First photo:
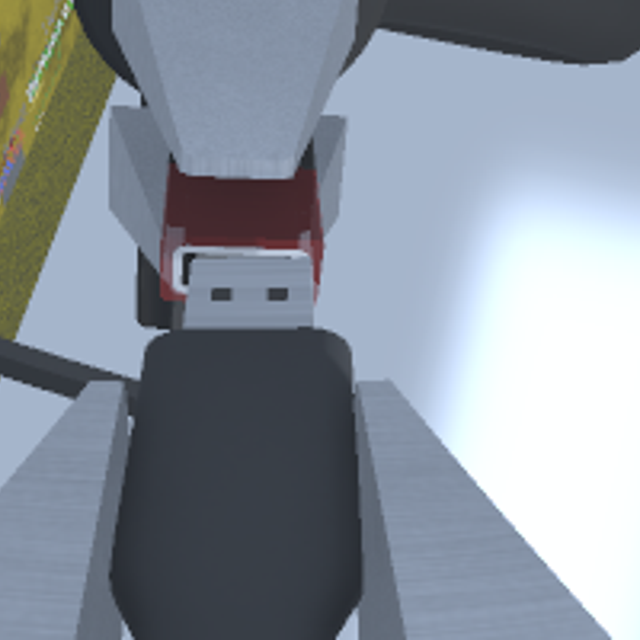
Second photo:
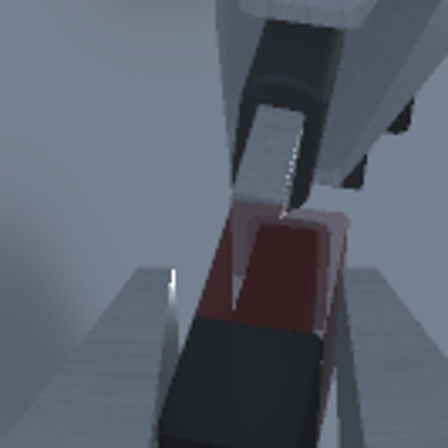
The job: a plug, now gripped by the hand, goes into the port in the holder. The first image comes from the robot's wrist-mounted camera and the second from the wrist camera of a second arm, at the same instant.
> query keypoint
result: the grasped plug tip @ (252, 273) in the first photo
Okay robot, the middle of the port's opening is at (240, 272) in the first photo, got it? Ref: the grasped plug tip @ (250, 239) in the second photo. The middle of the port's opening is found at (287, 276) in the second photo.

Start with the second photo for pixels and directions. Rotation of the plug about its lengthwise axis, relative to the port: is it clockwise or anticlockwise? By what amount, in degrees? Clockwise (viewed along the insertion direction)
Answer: 7 degrees anticlockwise
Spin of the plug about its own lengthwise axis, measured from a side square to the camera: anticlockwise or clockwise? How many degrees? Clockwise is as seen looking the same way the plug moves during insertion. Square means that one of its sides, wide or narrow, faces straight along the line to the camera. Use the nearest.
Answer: 4 degrees clockwise
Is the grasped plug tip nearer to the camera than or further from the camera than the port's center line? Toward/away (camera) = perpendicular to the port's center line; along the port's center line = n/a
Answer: Further
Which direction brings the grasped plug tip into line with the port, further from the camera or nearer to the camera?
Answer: Nearer
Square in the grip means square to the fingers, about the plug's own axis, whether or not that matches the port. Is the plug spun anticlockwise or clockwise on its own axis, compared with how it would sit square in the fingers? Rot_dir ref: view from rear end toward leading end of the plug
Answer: Anticlockwise
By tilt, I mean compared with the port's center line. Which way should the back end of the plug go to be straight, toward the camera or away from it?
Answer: Away from the camera, by 3°.
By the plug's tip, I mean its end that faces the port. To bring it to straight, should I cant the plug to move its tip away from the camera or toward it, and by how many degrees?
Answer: Tip toward the camera, 3°
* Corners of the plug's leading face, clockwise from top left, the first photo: (191, 257), (312, 254), (313, 287), (194, 289)
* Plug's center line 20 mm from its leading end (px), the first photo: (244, 421)
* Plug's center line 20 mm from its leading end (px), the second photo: (289, 99)
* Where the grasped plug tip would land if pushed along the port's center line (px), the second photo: (239, 276)
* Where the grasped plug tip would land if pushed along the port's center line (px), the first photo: (252, 242)
